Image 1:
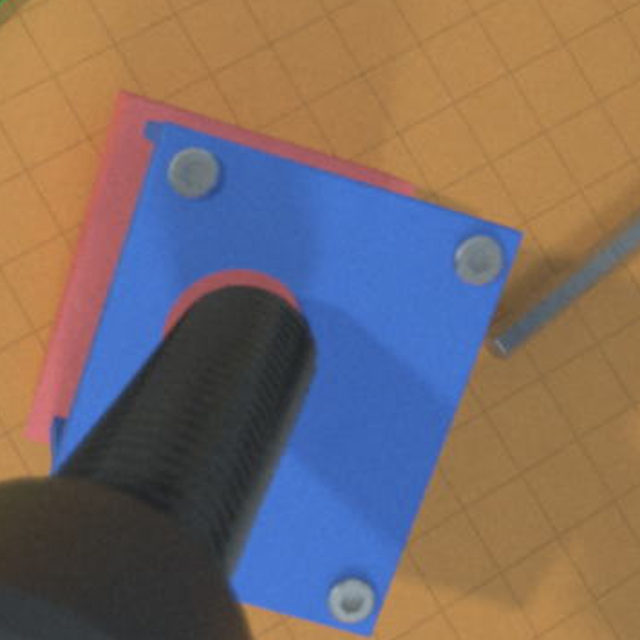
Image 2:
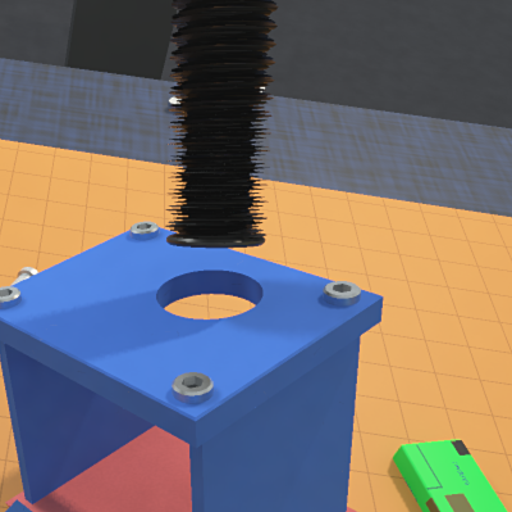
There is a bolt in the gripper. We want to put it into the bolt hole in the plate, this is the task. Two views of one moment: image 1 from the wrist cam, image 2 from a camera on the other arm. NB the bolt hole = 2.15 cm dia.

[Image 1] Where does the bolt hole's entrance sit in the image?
(236,343)
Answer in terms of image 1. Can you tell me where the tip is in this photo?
(244,352)
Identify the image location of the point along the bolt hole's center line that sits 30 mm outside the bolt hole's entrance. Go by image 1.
(275,397)
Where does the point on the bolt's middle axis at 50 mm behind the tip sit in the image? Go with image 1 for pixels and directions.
(158,498)
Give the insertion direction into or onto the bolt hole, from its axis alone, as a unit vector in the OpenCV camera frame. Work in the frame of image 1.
[-0.03, -0.22, 0.98]
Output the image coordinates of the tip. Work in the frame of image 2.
(214,243)
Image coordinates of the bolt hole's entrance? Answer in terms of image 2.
(208,293)
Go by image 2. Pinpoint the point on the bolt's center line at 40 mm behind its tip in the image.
(222,30)
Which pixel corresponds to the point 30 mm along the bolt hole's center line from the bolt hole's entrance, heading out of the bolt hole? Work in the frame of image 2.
(205,151)
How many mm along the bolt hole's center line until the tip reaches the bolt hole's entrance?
10.9 mm
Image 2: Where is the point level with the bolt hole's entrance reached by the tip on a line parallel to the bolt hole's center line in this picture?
(215,292)
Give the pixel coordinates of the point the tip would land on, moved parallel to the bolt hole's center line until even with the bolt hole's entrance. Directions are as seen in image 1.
(231,335)
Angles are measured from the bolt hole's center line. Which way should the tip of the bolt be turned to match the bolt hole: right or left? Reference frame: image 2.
Right
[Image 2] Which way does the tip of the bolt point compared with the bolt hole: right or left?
Left
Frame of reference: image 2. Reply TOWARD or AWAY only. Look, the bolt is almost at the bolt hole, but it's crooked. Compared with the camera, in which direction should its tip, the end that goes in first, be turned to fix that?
AWAY
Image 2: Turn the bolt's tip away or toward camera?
away
